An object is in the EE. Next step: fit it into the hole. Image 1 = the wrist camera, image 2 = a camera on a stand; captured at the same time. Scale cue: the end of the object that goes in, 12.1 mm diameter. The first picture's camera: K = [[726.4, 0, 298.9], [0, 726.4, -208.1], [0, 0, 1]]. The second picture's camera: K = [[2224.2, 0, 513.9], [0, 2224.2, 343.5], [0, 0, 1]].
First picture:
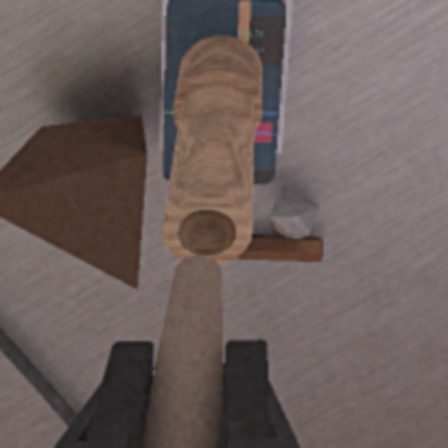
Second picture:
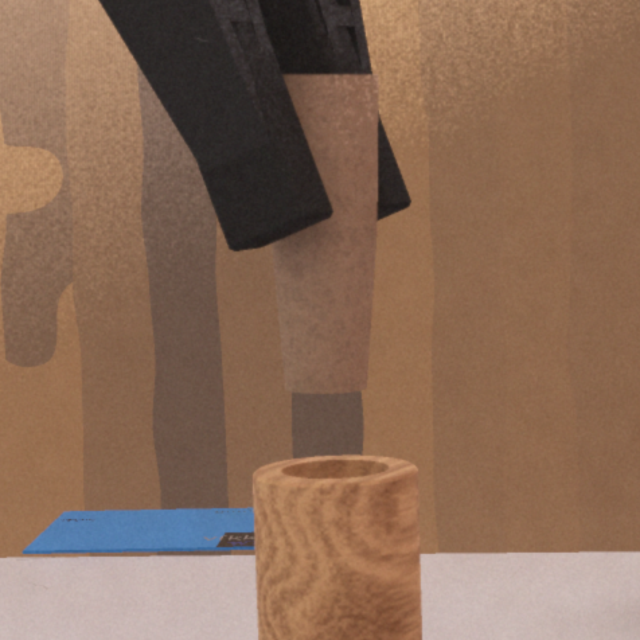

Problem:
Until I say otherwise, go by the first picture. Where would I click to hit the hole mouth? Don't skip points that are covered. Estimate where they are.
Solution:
[207, 233]

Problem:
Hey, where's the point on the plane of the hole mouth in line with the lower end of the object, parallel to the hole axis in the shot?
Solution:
[201, 231]

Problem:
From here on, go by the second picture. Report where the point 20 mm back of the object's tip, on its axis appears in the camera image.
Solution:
[323, 213]

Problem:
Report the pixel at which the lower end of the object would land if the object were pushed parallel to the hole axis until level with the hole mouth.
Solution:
[328, 470]

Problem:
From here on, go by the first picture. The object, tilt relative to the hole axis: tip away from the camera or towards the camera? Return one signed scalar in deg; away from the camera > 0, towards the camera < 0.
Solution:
-0.8

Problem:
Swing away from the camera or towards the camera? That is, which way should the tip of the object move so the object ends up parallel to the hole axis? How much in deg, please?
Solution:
0.8 degrees away

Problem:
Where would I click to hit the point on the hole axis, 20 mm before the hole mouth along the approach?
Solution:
[198, 325]

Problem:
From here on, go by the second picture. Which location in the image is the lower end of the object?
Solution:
[326, 388]

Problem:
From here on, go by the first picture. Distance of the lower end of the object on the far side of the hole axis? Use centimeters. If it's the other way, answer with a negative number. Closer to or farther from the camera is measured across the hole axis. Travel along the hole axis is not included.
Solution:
-0.02

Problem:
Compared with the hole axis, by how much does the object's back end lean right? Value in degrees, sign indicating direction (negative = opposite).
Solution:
0.4

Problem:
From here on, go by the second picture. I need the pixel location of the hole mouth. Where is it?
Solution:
[335, 468]

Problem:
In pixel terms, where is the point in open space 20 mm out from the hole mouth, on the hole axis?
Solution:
[330, 296]

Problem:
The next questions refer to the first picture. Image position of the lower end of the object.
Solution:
[197, 273]

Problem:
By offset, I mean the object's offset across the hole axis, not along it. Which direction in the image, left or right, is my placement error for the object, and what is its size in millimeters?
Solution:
Left, 1.1 mm

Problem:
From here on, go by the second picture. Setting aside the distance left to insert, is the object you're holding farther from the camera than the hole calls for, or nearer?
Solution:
Nearer

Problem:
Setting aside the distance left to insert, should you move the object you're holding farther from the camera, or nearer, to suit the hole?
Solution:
Farther

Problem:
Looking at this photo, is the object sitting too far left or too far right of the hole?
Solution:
It's sitting too far left.

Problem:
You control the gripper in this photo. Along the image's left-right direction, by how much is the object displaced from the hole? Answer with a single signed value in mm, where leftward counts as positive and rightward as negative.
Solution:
+0.8 mm
